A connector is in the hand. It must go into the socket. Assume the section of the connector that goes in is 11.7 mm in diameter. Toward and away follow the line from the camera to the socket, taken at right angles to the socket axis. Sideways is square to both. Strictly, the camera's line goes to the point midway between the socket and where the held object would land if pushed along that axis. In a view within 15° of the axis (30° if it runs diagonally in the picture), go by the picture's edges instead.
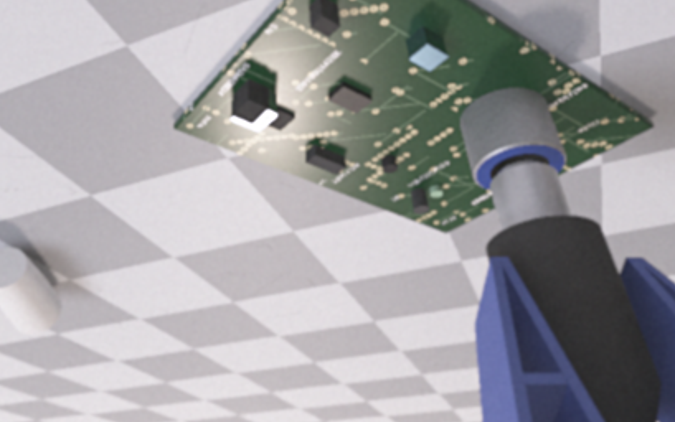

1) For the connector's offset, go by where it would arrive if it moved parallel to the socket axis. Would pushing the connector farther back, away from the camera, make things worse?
No
